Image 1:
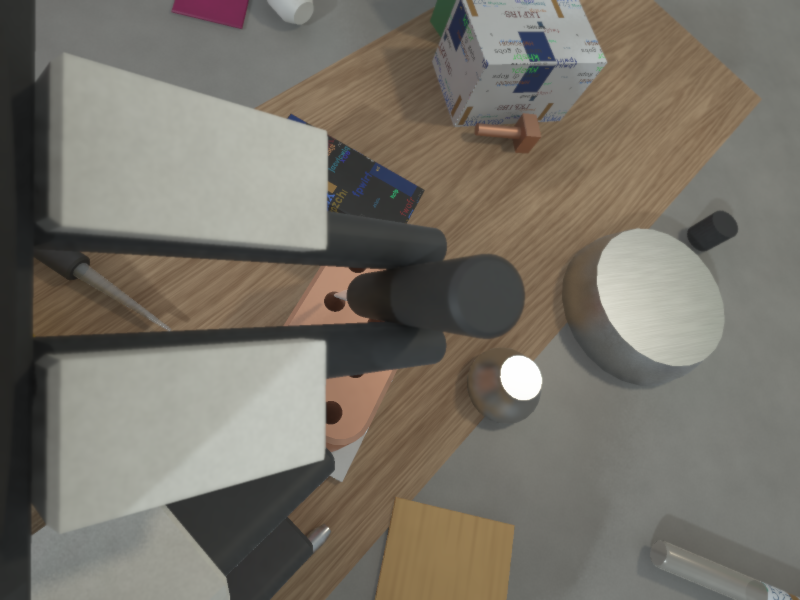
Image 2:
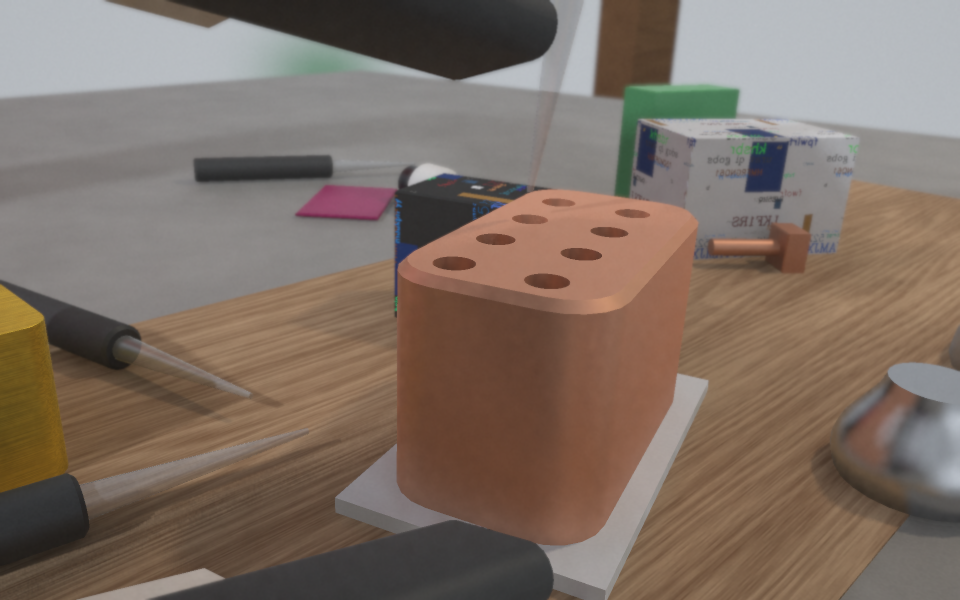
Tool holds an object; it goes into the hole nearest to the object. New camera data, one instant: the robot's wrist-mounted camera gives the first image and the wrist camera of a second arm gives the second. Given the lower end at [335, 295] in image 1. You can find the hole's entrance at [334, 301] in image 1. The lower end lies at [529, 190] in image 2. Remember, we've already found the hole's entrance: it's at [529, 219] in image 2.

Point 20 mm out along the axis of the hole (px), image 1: [342, 282]
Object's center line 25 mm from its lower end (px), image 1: [350, 295]
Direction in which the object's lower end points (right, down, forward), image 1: [-0.31, 0.00, 0.95]
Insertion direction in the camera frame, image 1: [-0.24, 0.34, 0.91]
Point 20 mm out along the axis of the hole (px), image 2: [535, 131]
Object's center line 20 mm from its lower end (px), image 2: [545, 111]
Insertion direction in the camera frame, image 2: [-0.04, 0.93, 0.36]
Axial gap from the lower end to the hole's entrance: 6.5 mm
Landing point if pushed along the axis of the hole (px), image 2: [528, 219]
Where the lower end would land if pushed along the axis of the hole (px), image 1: [333, 301]

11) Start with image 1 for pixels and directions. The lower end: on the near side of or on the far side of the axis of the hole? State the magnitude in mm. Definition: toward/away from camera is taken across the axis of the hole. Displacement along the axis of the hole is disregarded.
Far side, 0.1 mm

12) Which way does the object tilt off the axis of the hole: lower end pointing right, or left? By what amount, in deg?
Left, 10 deg

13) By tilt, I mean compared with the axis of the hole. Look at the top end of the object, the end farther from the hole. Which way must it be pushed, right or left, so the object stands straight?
Left

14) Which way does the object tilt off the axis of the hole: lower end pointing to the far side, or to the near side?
Far side

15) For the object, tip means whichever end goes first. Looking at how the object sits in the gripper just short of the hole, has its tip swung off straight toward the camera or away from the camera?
Its tip has swung 18° away from the camera.

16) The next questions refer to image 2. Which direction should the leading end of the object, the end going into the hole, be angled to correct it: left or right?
right

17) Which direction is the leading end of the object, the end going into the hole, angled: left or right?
left
